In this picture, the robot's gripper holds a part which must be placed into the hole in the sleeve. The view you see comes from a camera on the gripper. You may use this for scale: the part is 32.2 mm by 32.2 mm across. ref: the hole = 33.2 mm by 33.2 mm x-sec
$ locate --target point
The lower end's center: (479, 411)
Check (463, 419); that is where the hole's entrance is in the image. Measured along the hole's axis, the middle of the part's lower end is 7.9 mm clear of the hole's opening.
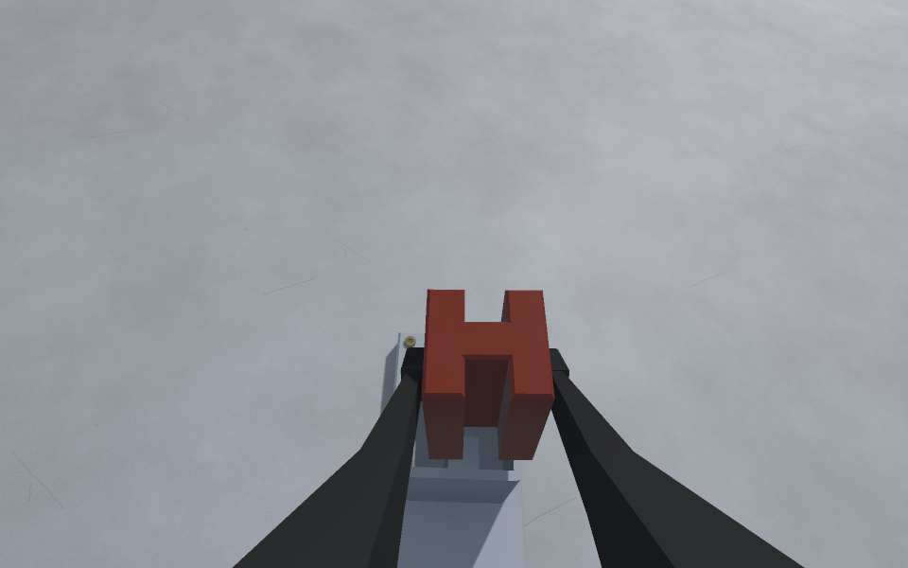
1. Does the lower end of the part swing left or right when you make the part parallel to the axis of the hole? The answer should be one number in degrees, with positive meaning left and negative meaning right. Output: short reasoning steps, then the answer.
Lower end at (479, 411)
30 mm back along its center line: (483, 370)
If it were straight, that would be at (493, 372)
The difference has a component of 10.5 px left
At about 3.52 px/mm, that's 10.5 / 3.52 = 3.0 mm
Its back end leans asin(3.0 / 30) = 6° that way, so its lower end points right
Answer: 6
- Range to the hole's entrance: 18.5 cm
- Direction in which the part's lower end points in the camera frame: [0.00, 0.60, 0.80]
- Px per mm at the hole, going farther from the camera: 2.8
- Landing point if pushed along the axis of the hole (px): (476, 420)
